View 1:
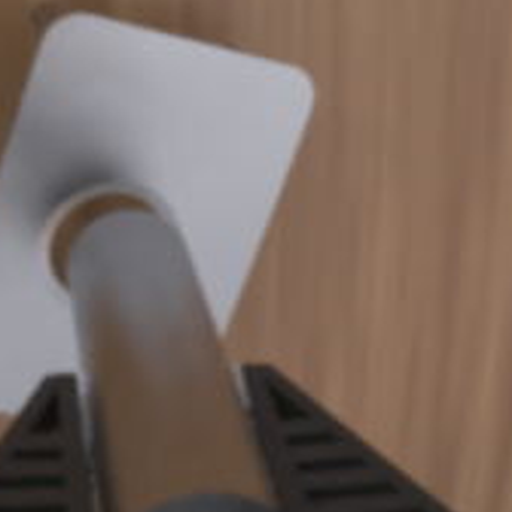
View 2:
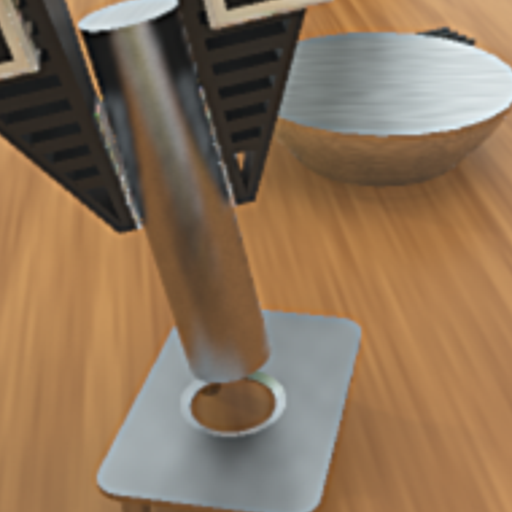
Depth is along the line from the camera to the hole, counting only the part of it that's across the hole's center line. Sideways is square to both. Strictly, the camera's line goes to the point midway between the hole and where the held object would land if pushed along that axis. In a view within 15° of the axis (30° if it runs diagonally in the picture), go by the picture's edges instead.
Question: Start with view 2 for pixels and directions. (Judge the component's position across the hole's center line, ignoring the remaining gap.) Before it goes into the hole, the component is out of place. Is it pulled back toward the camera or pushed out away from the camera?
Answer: Pushed out

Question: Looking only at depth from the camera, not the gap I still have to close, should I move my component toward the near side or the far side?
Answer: Toward the near side.

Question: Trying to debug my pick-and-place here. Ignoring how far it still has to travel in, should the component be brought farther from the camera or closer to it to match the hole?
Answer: Closer

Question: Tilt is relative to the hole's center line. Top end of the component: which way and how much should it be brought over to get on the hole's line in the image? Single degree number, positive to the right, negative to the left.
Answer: 10.6°

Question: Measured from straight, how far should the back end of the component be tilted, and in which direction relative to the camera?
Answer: 3.5°, toward the camera

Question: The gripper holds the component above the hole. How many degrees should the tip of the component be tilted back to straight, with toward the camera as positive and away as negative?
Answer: -3.5°
